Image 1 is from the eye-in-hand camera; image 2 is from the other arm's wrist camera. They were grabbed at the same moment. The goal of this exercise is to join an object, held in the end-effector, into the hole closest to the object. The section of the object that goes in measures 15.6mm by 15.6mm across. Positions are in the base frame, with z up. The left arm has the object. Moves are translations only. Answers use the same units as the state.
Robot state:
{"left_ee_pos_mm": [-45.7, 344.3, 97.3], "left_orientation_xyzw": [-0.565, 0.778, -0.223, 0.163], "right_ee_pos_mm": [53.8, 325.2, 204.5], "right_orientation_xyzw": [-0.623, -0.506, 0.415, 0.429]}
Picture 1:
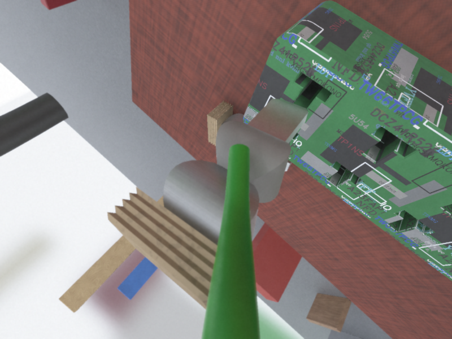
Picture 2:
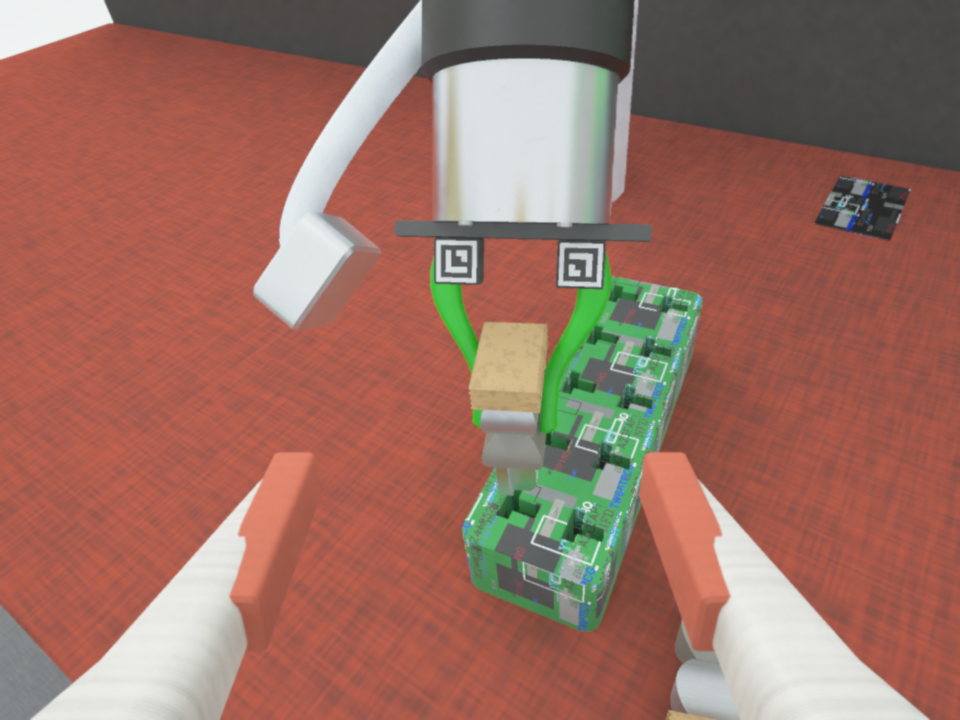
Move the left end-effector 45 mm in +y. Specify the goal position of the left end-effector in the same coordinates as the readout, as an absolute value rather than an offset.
[-45.7, 389.3, 97.3]
